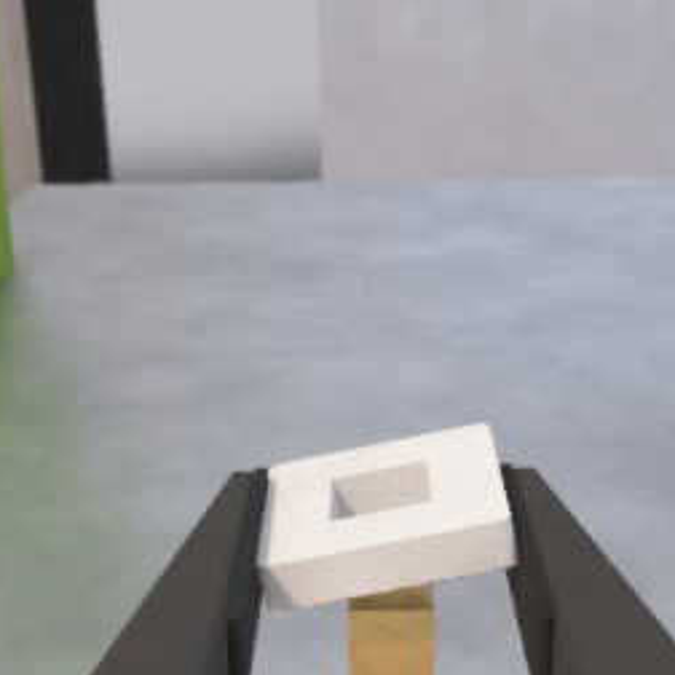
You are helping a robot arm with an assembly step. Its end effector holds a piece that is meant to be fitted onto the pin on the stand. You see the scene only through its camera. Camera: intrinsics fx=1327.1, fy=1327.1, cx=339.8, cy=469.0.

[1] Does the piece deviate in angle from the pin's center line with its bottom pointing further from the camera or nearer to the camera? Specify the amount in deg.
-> 0 deg

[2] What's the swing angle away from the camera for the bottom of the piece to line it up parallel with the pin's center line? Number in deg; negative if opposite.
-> 0

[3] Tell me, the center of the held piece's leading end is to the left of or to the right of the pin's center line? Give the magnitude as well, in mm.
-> 0 mm

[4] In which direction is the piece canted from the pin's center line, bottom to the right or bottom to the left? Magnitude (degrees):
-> right, 12 deg
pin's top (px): [390, 578]
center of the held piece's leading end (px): [390, 534]
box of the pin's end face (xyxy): [360, 563, 422, 593]
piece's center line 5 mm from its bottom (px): [381, 498]
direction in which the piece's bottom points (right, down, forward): [0.22, 0.90, 0.38]
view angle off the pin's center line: 61 deg
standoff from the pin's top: 6 mm
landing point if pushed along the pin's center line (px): [390, 577]
